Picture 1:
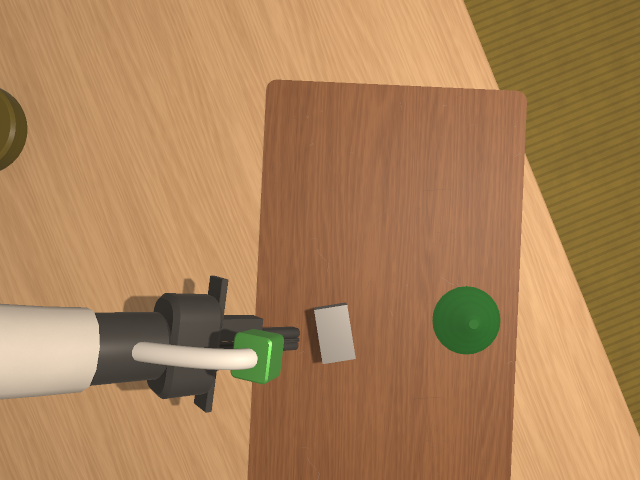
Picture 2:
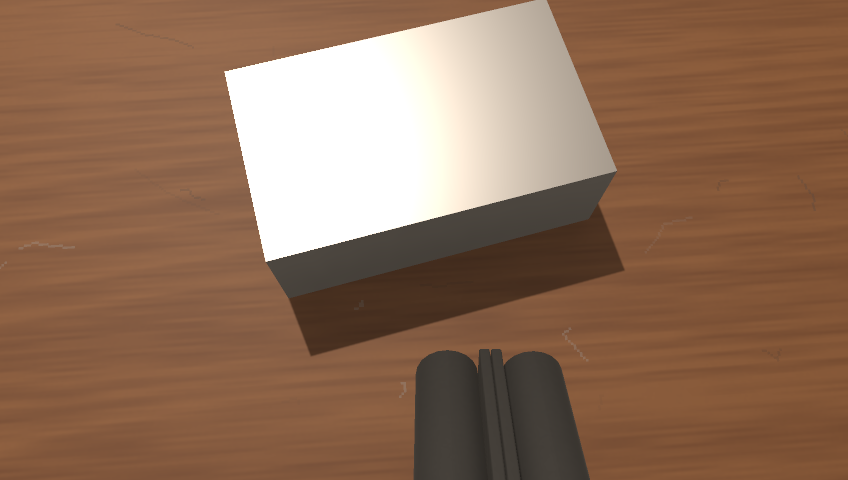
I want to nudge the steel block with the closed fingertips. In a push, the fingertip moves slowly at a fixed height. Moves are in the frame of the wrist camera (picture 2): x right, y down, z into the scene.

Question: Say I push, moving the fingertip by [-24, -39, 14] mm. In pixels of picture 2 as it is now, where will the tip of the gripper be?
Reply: [338, 141]

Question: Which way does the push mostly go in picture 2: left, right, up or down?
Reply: up

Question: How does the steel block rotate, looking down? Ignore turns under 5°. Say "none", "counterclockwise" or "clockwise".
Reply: clockwise
